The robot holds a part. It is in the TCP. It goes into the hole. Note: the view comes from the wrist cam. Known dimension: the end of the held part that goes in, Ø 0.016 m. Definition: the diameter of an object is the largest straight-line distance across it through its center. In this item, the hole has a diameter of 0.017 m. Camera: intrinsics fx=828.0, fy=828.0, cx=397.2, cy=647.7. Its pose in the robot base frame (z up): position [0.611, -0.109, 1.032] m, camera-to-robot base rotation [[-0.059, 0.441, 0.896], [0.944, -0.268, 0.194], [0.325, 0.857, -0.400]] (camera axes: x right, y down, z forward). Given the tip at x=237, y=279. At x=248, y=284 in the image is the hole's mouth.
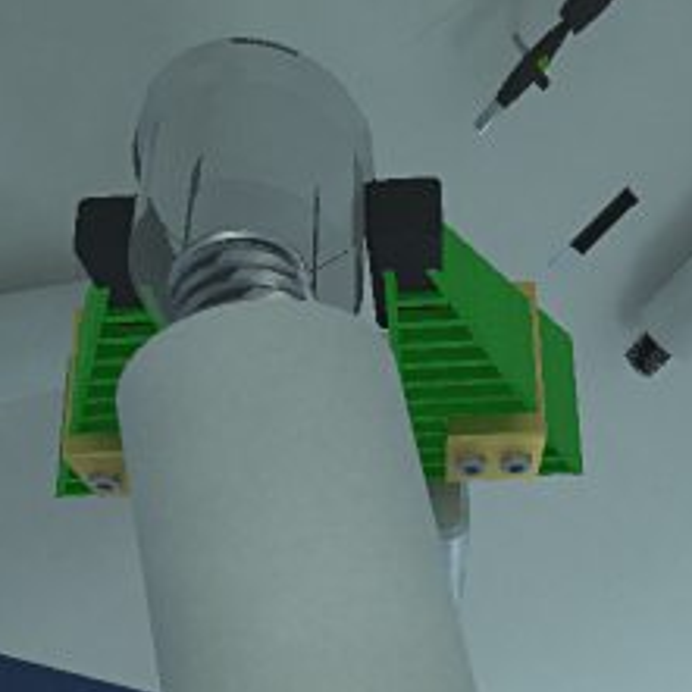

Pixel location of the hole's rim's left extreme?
x=180, y=272
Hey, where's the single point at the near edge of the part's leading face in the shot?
x=241, y=227
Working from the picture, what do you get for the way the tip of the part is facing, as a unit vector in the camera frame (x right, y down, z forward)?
[-0.22, -0.93, 0.30]
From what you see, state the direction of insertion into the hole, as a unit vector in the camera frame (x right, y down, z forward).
[-0.01, -0.92, 0.40]
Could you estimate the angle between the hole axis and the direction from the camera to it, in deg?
44°
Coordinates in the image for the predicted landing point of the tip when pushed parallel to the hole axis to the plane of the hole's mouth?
x=242, y=219
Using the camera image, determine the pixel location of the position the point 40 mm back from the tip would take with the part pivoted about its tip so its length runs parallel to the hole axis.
x=209, y=596
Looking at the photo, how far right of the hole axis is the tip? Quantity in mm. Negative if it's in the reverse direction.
-1.4
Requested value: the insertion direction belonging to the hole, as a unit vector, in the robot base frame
[-0.05, 0.31, -0.95]
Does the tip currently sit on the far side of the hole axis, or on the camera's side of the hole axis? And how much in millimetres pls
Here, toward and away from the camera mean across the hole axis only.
Camera's side, 9.4 mm
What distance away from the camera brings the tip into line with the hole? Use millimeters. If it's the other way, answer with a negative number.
9.4
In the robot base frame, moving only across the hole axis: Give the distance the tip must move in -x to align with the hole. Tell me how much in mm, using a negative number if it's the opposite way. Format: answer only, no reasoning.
-9.5
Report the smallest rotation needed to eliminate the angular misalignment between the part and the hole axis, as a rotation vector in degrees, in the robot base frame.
[12, -4, -2]
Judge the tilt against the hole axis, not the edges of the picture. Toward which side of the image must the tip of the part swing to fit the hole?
Right
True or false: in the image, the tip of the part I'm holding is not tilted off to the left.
False
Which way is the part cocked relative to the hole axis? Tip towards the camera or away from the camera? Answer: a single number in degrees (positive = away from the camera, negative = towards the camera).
-3
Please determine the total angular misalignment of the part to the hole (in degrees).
13°
